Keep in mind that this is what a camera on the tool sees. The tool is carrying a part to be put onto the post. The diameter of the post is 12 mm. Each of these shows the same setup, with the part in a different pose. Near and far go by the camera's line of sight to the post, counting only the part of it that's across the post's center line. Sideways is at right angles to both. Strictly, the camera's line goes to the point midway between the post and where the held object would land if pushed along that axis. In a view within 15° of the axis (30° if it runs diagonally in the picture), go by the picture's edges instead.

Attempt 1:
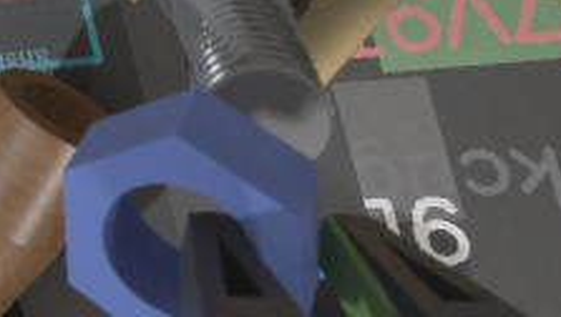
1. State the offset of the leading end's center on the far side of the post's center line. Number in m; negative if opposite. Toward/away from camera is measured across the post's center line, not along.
+0.0027
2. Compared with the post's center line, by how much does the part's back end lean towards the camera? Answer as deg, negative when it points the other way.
+6
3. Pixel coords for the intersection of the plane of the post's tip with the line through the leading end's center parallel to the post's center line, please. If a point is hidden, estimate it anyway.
(194, 156)

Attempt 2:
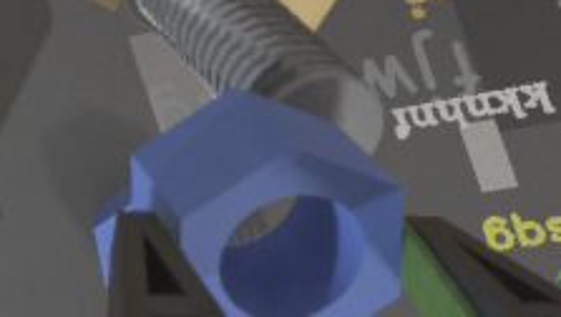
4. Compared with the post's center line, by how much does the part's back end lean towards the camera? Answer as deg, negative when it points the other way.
-2
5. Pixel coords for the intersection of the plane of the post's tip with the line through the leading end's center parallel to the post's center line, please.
(223, 176)

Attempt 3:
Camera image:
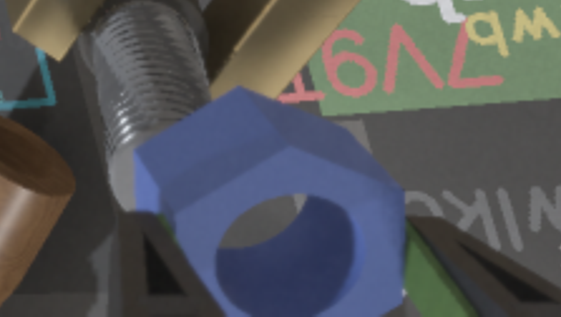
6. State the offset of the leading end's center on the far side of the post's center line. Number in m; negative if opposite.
-0.0035
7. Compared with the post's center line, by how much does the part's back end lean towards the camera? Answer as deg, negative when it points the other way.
-6
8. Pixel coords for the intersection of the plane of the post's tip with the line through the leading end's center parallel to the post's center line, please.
(225, 144)

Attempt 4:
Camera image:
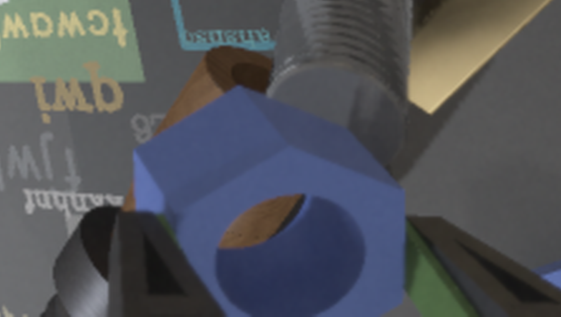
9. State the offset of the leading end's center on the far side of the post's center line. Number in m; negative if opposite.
+0.0067
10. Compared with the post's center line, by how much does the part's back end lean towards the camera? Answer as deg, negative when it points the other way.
+3
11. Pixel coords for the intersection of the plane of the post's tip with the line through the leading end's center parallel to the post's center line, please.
(244, 161)

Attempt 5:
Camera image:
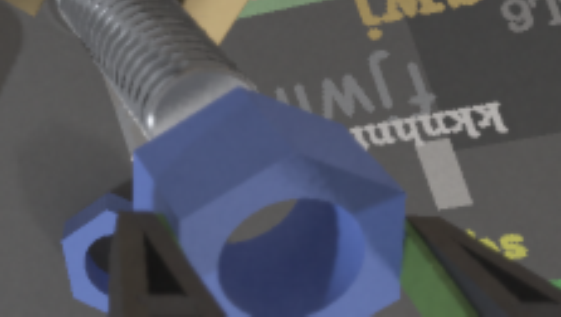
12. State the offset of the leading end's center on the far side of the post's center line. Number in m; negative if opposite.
-0.0016
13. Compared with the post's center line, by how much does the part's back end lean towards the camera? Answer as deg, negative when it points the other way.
-5
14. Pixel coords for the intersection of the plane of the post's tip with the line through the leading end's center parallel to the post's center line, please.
(183, 118)

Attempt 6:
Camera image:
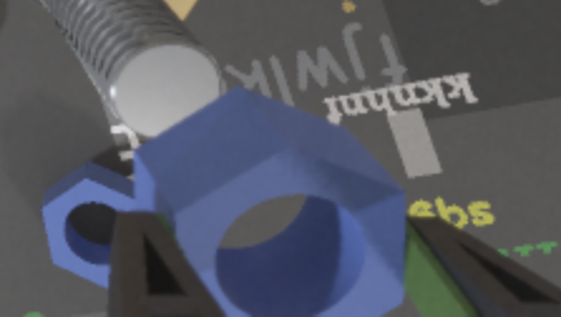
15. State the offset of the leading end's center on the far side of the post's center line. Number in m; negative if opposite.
0.0000
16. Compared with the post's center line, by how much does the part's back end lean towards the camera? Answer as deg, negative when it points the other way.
0
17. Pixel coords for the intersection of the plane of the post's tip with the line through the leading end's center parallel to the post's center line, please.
(166, 91)

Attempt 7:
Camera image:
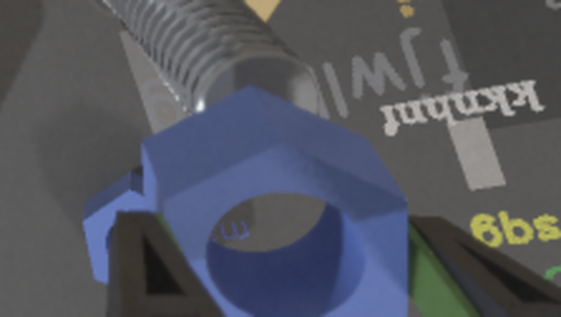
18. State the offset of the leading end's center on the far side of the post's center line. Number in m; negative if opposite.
+0.0022
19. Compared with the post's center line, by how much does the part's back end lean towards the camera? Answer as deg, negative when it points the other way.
+7
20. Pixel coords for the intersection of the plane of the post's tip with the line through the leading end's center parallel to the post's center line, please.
(224, 153)
